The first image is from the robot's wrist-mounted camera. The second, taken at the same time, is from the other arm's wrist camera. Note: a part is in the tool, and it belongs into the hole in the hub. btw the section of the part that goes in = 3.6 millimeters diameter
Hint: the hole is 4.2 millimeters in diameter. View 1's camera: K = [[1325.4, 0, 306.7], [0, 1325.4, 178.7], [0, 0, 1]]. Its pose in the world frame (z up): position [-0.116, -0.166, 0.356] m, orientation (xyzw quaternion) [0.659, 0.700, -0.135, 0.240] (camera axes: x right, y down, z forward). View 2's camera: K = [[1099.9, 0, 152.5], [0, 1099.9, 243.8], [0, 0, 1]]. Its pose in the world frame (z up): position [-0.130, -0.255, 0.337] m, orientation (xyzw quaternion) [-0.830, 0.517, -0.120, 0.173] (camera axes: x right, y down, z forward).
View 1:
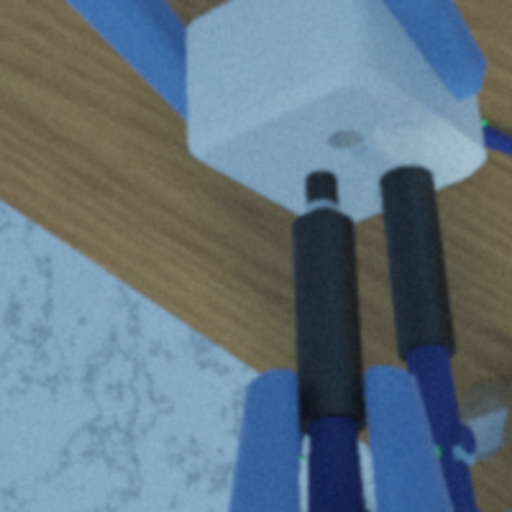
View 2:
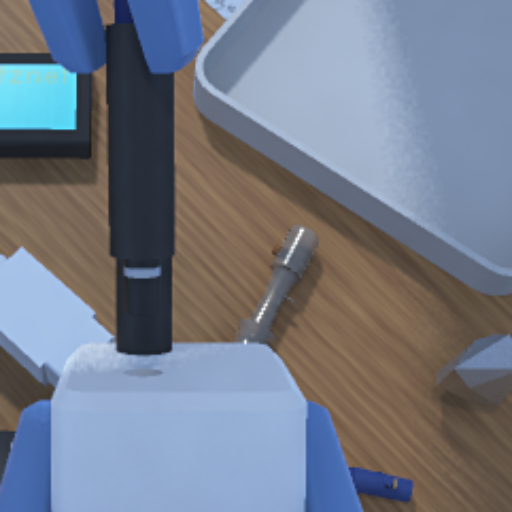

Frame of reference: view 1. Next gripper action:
Tilt the part's back end 4° to the far side, pivoting on its tip. Move the part 3 mm right and 5 mm to the far side. Then guide it straight in.
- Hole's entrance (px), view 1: (345, 139)
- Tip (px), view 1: (321, 178)
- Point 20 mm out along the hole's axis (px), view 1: (360, 296)
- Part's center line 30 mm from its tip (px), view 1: (333, 434)
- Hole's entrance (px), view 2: (143, 372)
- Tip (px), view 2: (143, 312)
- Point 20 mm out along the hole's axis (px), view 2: (143, 188)
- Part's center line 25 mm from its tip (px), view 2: (140, 66)
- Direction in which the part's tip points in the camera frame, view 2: [0.01, 0.99, 0.16]
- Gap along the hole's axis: 7 mm
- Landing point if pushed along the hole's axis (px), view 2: (143, 383)
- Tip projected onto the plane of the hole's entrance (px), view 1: (316, 121)
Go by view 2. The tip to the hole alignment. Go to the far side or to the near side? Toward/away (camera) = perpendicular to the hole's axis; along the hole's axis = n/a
Far side
